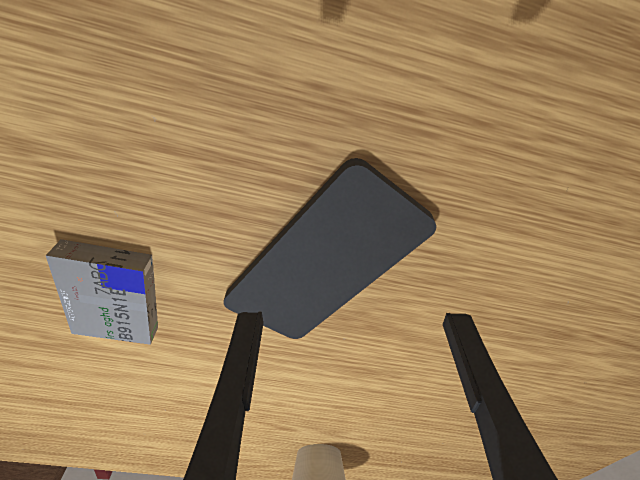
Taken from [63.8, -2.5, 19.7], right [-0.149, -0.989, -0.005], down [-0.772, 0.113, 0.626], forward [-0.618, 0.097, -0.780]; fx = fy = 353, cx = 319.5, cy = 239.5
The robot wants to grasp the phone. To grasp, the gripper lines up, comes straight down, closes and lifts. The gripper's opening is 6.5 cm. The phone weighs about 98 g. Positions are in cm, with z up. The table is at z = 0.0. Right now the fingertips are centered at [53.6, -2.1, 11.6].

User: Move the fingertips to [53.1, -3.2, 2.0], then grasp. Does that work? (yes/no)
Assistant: no

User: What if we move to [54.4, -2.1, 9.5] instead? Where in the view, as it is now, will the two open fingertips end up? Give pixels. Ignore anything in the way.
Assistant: [264, 260] and [431, 261]

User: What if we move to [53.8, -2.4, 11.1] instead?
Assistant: [272, 301] and [450, 302]

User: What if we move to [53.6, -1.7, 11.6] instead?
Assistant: [250, 318] and [431, 319]

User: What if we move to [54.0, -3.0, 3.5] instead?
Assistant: [298, 188] and [421, 189]

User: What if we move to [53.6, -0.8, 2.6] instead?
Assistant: [262, 192] and [378, 192]

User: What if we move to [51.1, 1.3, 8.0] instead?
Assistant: [218, 298] and [351, 299]

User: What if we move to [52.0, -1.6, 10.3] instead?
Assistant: [264, 316] and [420, 317]

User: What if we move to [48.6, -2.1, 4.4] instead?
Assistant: [298, 275] and [406, 275]
